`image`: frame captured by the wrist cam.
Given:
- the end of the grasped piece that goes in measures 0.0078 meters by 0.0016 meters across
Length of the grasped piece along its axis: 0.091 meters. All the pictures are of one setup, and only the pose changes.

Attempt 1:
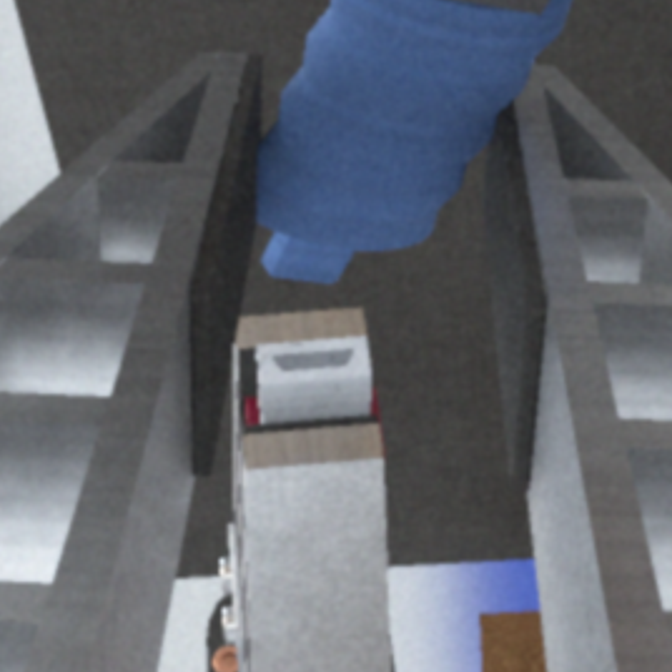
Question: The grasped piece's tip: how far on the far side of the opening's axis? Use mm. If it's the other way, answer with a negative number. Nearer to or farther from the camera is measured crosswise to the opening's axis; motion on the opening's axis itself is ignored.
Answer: -0.9
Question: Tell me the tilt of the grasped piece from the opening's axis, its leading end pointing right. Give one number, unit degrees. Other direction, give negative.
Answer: -17.0
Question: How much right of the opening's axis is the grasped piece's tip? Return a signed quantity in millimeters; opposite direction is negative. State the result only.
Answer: -1.0
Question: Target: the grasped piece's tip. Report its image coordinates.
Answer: (302, 272)

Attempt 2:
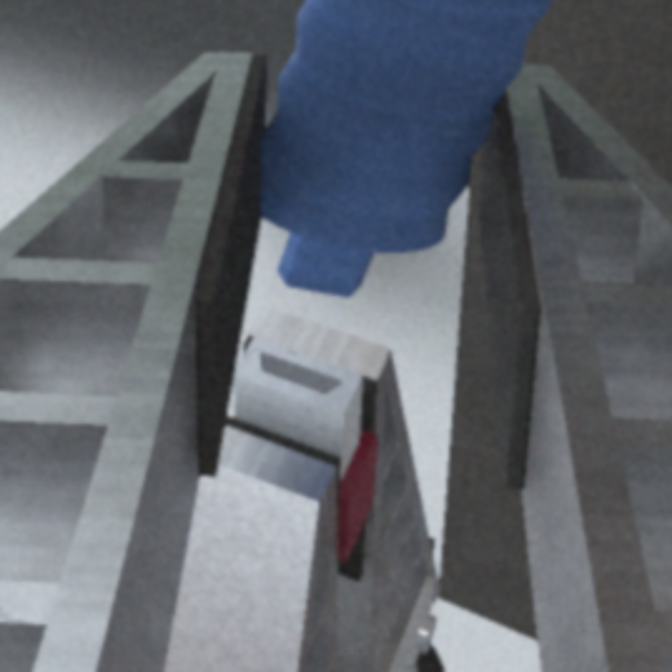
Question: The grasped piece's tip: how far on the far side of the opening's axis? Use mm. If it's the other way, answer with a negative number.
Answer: 4.3
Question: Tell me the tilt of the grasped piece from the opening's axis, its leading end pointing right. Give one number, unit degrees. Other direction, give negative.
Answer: -12.5
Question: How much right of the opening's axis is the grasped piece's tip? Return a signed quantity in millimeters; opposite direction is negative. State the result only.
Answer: 1.7
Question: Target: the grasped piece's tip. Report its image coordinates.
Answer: (318, 285)

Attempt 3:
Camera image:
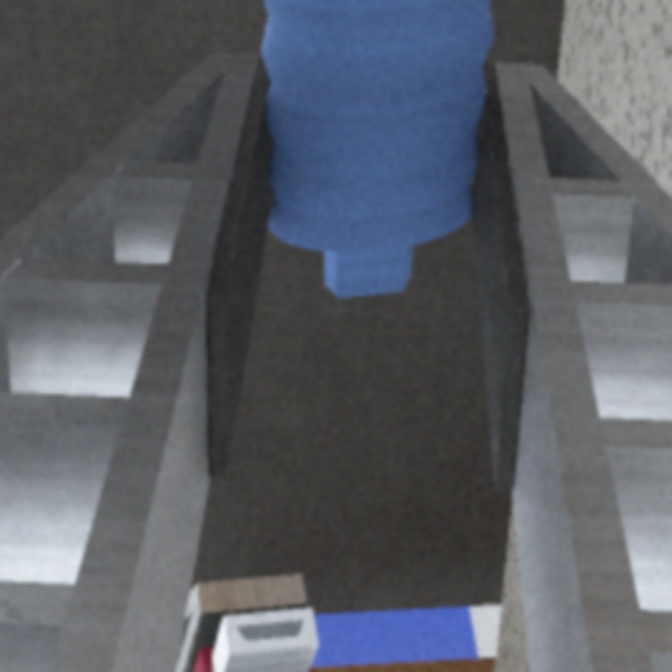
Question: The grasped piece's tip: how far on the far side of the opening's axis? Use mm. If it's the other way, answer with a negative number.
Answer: 1.5
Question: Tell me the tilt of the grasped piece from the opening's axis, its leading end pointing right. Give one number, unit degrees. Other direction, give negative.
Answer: 8.8
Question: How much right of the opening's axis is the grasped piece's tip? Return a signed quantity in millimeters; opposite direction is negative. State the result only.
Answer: -0.9
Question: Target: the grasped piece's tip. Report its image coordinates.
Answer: (368, 287)

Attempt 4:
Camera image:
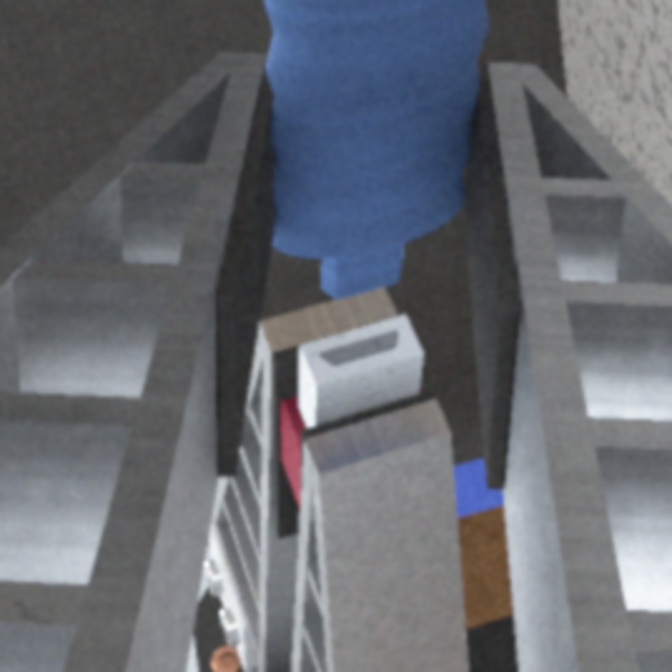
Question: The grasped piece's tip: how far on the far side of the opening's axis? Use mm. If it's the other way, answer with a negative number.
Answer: -0.1
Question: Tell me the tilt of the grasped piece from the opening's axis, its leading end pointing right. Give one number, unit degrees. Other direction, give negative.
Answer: -0.1
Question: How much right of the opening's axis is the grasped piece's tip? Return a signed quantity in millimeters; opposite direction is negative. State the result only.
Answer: -0.1
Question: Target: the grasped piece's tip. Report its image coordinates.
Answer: (364, 284)

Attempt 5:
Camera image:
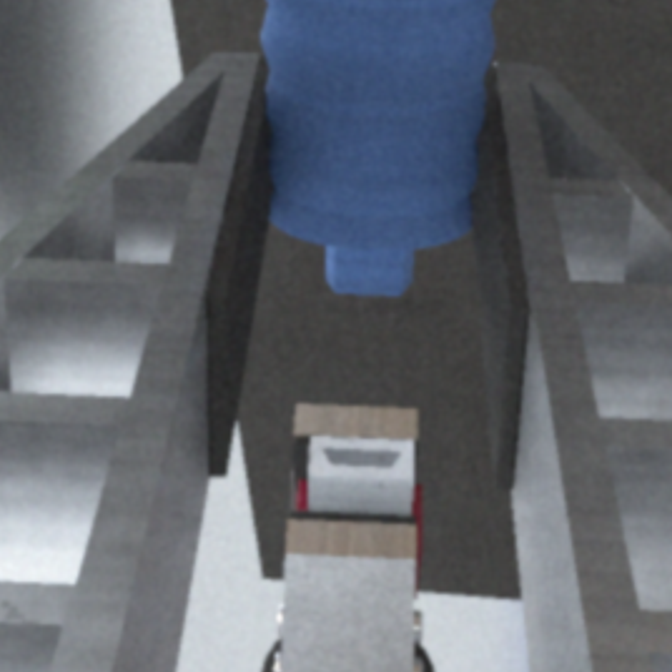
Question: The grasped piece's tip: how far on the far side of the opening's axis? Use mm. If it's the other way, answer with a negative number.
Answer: 0.0
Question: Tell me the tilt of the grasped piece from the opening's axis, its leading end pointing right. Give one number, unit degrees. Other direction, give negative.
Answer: 0.0
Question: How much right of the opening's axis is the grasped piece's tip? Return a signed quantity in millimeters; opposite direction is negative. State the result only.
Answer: 0.0
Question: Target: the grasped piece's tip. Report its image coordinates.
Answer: (368, 287)

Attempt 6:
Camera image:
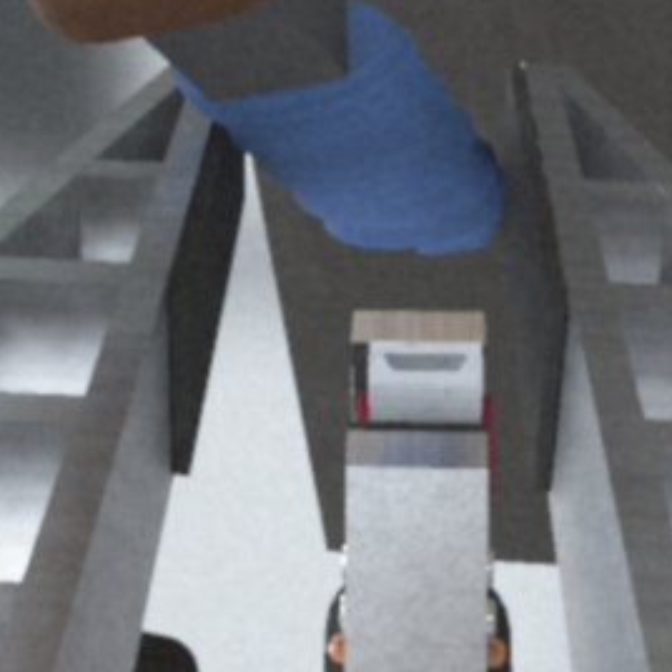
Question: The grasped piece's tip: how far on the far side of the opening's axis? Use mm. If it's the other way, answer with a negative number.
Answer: 4.7
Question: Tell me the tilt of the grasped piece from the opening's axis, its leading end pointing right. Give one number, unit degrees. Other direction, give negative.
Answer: 17.9
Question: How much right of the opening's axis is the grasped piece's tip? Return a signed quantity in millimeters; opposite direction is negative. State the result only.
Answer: 2.5
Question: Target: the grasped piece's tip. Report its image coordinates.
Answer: (454, 243)
